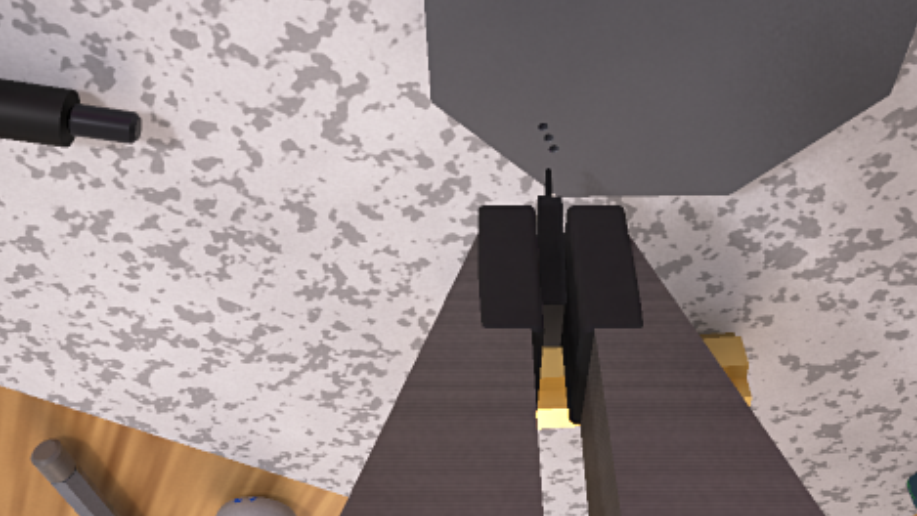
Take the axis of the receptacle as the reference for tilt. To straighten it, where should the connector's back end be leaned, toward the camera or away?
It should be leaned away from the camera.
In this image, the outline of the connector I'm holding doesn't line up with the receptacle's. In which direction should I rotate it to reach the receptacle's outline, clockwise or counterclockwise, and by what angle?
Counterclockwise, 24°.
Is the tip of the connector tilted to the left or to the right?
The tip is tilted to the right.
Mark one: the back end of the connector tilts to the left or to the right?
left
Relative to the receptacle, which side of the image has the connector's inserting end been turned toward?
Right
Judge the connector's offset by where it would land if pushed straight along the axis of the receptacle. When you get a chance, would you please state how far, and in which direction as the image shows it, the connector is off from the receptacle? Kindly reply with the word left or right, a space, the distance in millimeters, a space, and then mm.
left 0.9 mm
